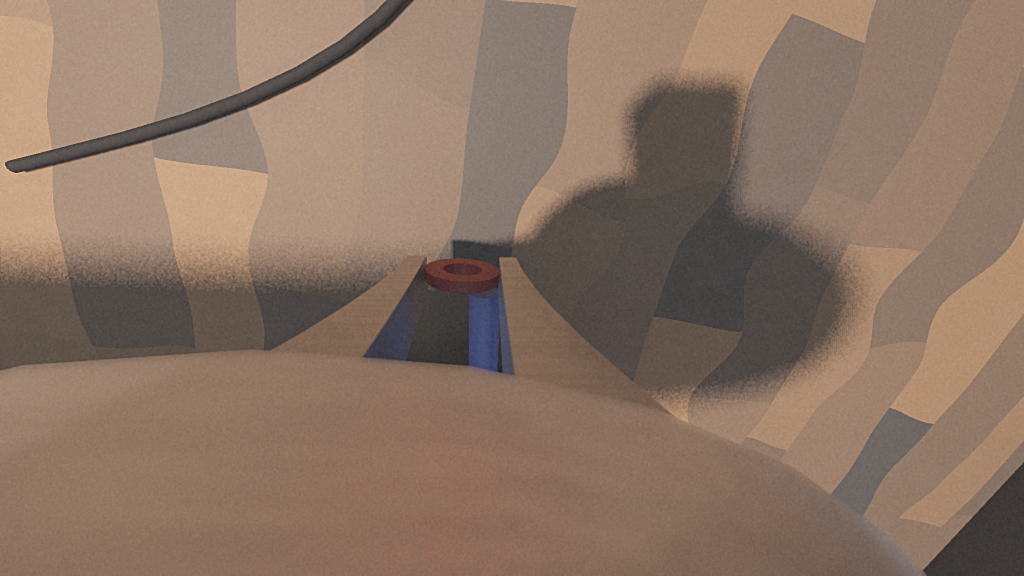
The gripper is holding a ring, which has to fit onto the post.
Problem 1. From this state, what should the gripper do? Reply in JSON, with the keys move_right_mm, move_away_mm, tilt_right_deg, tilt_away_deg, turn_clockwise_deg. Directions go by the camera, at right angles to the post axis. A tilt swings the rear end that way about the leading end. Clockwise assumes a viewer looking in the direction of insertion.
{"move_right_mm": 8.3, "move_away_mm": 9.6, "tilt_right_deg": -3, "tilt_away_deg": -2, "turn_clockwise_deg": 0}
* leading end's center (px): [462, 280]
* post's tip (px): [484, 292]
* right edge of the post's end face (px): [500, 292]
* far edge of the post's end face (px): [484, 286]
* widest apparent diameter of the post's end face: 31 px
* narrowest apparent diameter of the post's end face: 12 px
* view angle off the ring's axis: 71 deg
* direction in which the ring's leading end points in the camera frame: [-0.09, 0.94, 0.34]
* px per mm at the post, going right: 2.6
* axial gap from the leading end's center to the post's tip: 8.6 mm
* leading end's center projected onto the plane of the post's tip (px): [462, 302]
